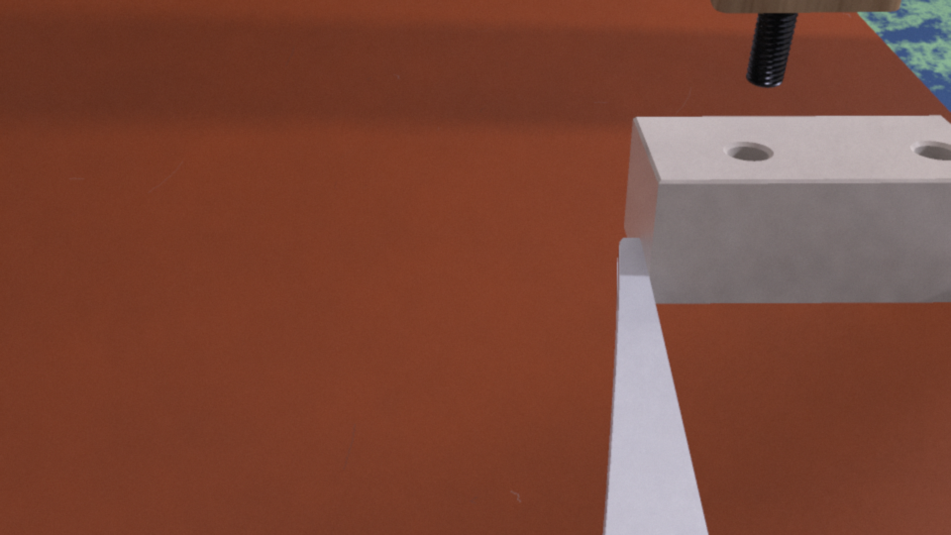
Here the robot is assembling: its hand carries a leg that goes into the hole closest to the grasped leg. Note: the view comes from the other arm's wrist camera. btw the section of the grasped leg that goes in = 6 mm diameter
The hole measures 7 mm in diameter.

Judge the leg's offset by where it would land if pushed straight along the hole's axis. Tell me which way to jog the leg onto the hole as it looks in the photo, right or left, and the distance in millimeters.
Left, 0.8 millimeters

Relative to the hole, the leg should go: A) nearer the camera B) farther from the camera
B

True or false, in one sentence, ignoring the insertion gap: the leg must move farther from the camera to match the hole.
True, it must move farther from the camera.

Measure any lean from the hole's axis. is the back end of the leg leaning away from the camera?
no

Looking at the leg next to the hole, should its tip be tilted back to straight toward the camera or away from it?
Its tip should be tilted back toward the camera.

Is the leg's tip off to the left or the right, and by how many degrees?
The left, 3°

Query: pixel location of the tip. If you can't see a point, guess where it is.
(764, 79)

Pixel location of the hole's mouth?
(748, 151)

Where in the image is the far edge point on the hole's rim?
(749, 143)

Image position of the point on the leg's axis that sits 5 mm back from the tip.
(770, 50)

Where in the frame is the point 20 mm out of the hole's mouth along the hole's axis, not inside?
(765, 34)

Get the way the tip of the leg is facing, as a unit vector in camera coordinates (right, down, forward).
[0.01, 0.76, 0.65]

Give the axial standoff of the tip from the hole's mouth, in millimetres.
13.7 mm

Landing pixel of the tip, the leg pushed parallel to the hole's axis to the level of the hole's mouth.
(752, 158)

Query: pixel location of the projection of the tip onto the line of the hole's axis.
(760, 73)
